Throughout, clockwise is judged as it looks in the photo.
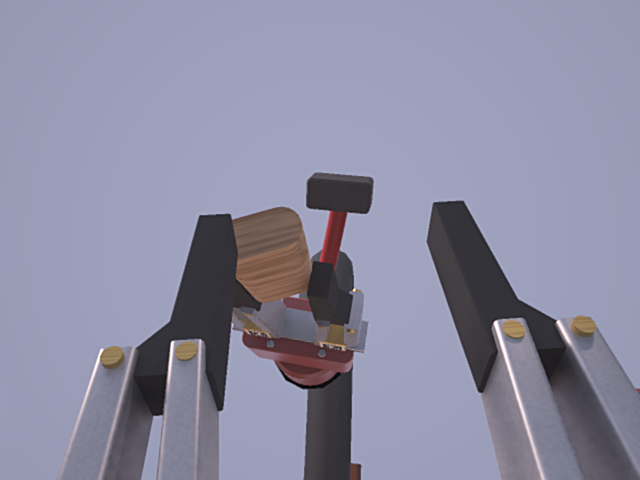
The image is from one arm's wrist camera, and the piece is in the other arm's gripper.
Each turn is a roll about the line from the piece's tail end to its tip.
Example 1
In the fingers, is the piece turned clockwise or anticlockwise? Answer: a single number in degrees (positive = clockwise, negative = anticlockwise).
-26

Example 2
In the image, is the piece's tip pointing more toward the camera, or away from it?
Toward

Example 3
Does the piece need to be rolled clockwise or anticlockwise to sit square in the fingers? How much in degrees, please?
Clockwise, 26°
